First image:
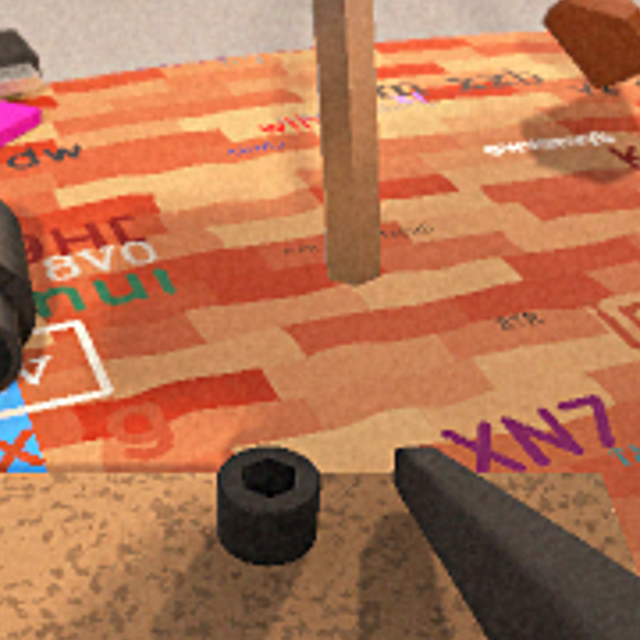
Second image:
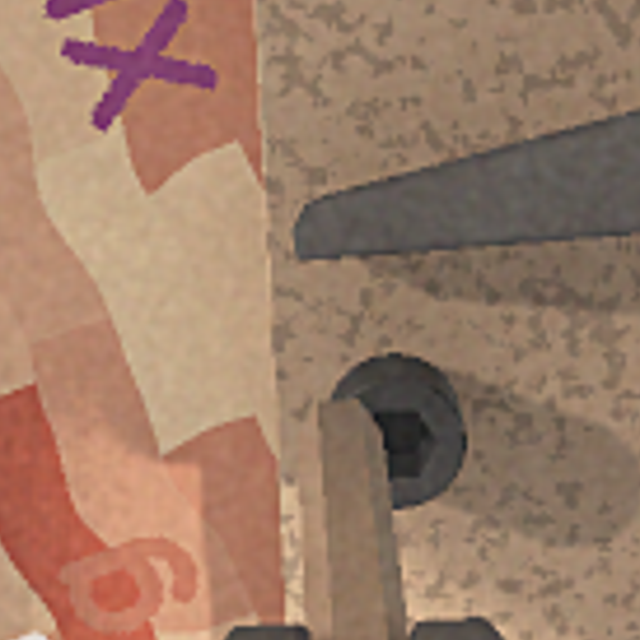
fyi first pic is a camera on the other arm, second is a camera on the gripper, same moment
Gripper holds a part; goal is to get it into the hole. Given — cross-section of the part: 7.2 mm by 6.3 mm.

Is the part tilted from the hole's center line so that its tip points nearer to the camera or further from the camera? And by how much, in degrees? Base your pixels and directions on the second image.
nearer, 5 degrees
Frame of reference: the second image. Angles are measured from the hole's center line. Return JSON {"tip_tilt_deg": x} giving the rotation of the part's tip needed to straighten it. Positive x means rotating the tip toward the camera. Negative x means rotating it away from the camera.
{"tip_tilt_deg": -5}
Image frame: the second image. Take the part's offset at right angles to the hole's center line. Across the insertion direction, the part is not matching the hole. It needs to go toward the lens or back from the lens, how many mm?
Back from the lens, 10 mm.
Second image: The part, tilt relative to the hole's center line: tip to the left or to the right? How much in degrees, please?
left, 1 degree
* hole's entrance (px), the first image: x=269, y=477
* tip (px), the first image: x=353, y=272
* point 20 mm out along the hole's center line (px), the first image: x=273, y=352
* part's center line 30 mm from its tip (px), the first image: x=343, y=38
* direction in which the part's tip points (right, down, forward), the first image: [0.13, 0.74, 0.65]
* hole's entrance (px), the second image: x=397, y=444
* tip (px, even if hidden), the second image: x=339, y=432
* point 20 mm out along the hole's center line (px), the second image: x=404, y=508
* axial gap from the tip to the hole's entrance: 0.028 m
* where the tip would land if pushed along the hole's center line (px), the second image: x=336, y=352
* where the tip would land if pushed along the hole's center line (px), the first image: x=338, y=450
